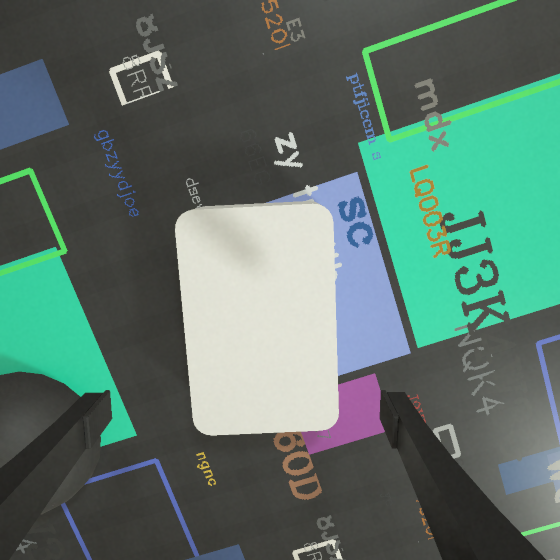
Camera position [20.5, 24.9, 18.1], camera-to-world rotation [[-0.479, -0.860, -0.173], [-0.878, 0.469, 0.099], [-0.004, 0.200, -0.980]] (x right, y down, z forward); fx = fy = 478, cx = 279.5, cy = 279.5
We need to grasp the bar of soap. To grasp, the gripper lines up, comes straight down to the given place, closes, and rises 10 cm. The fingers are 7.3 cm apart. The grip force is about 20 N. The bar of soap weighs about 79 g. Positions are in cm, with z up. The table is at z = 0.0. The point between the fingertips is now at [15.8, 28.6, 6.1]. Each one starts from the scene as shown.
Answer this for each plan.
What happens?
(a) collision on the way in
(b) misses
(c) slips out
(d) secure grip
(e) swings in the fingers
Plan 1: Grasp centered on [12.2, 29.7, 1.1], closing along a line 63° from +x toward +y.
b
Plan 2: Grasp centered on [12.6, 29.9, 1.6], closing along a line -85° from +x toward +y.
c
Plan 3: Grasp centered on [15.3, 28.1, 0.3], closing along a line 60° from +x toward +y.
d
